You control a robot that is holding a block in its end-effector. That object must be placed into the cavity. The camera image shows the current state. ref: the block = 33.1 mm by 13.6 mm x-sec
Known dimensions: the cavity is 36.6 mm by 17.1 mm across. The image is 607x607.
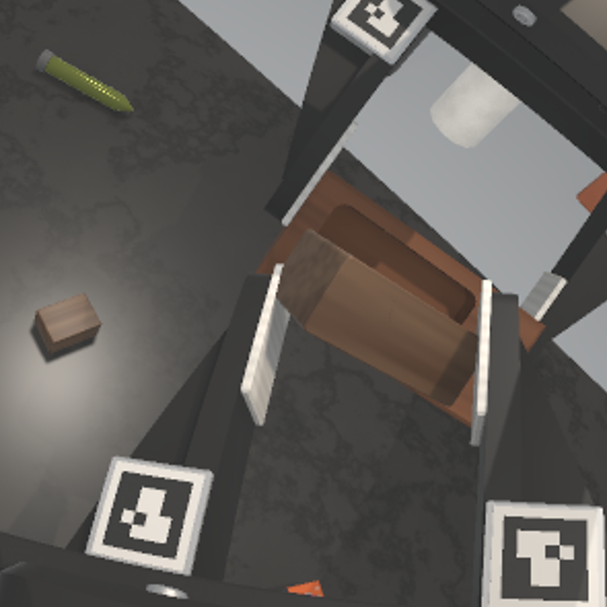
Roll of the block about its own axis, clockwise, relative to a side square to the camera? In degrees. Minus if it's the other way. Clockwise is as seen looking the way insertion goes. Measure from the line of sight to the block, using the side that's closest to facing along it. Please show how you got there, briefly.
Across its leading end, its midline runs from (337, 329) to (374, 270)
Square to the camera, that would run from (333, 327) to (377, 272)
So it's rolled about 7° anticlockwise
=> -7
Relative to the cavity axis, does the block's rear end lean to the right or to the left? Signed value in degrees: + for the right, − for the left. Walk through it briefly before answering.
Leading end at (355, 299)
20 mm back along its center line: (399, 334)
If it were straight, that would be at (367, 317)
The difference has a component of 31.7 px to the right
At about 5.97 px/mm, that's 31.7 / 5.97 = 5.3 mm
Its rear end leans asin(5.3 / 20) = 15° that way, so its leading end points to the left
=> +15
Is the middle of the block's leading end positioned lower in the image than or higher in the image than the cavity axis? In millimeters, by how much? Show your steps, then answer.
Leading end at (355, 299), cavity at (389, 283)
Gap along the axis ≈ 8.8 mm
Pushed straight in, it lands at (351, 293)
Its miss has a component of 8.5 px toward the bottom of the picture
Scale that way ≈ 4.78 px/mm
Offset = 8.5 / 4.78 = 1.8 mm
=> 1.8 mm lower
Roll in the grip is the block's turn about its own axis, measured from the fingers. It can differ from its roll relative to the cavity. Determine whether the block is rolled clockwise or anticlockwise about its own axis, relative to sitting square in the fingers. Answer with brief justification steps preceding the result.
Across its leading end, its midline runs from (337, 329) to (374, 270)
Square in the fingers, that would run from (354, 332) to (357, 265)
So it's rolled about 33° clockwise
=> clockwise
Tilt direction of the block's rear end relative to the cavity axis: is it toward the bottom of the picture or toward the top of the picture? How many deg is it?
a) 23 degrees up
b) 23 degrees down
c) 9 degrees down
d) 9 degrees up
c
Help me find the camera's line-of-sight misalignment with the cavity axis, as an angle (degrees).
11
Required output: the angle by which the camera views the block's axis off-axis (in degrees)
28
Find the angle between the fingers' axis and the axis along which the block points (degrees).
45
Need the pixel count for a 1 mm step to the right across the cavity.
4.8
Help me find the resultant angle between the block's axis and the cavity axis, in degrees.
18
